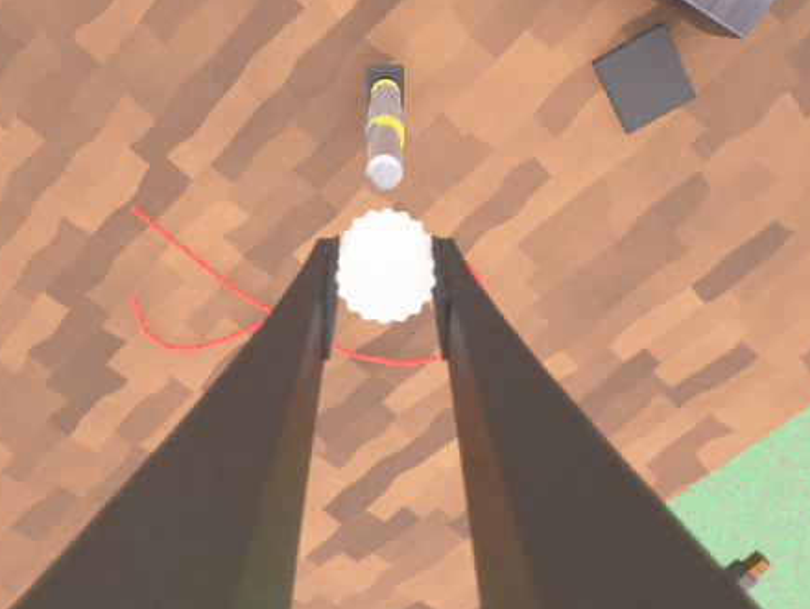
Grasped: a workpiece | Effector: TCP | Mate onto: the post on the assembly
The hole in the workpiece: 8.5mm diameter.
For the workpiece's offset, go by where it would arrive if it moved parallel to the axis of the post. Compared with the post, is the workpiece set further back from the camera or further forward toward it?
Further back
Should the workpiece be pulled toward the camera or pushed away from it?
pulled
